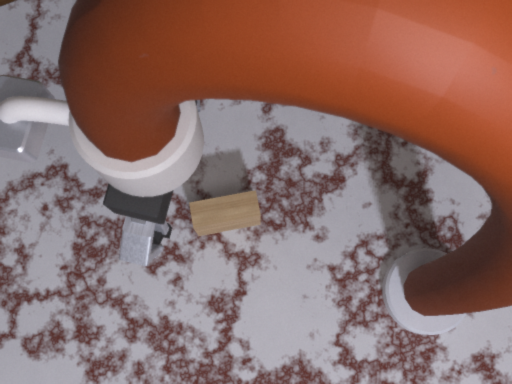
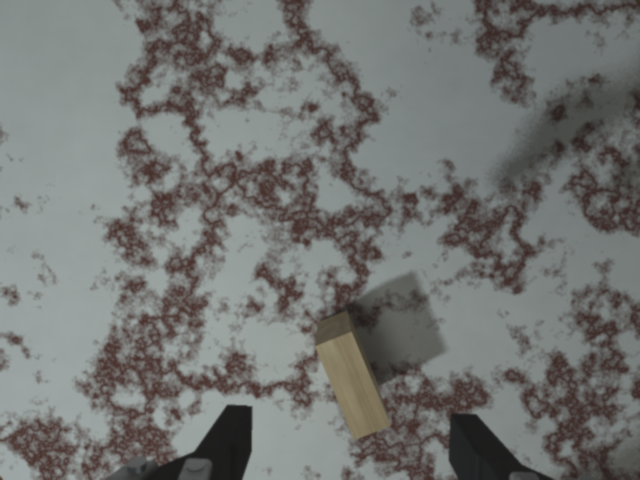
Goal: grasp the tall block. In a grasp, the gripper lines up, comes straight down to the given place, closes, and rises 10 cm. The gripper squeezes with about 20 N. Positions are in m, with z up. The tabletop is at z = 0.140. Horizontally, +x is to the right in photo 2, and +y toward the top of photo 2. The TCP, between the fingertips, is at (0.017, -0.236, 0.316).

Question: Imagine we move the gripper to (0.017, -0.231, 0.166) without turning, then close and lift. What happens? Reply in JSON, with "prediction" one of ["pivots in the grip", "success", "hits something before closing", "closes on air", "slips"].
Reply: {"prediction": "slips"}

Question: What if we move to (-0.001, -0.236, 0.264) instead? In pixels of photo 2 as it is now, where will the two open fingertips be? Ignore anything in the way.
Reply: (238, 369) and (378, 375)
